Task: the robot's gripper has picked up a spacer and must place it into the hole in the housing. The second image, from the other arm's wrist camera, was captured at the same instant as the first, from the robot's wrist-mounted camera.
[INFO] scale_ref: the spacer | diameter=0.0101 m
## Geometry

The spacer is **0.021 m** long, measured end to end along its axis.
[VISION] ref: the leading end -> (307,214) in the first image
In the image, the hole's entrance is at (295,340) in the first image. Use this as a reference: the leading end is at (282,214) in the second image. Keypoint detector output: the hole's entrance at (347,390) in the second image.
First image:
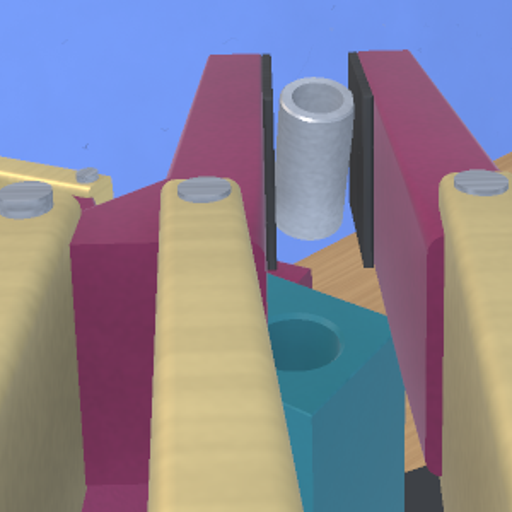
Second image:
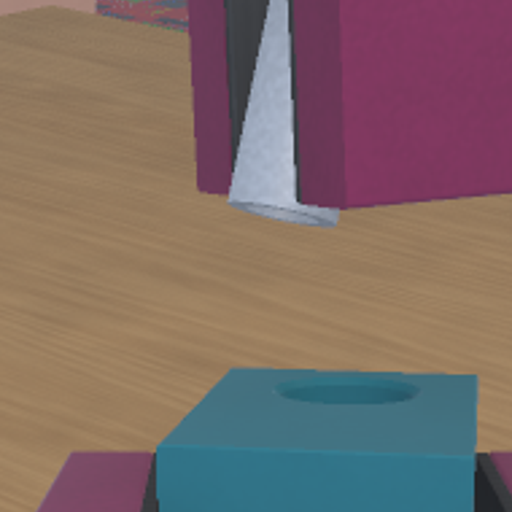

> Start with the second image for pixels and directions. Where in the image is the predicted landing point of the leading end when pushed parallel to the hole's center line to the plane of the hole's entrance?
(280,391)
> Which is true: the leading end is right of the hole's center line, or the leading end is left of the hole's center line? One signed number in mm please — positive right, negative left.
-6.2
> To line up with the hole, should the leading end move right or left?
right
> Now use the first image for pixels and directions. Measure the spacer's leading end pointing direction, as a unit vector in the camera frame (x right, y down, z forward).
[-0.05, 0.87, 0.50]
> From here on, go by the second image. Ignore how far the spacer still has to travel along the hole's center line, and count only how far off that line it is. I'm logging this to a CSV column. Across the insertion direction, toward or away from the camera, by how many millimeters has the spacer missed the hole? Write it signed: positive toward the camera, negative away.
1.0
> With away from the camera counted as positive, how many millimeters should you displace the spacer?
1.0 mm
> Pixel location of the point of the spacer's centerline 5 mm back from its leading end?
(293,160)
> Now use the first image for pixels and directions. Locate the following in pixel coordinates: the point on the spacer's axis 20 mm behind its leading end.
(317,101)
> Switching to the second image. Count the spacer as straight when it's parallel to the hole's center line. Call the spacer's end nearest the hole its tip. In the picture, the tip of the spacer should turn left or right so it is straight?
right
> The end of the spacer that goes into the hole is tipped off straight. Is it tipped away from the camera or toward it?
toward
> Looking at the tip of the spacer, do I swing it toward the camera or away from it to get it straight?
Away
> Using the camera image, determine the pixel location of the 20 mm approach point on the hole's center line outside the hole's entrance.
(350,173)
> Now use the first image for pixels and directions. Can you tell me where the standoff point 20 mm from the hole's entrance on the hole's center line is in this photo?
(292,211)
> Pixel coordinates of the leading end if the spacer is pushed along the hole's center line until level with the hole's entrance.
(308,316)
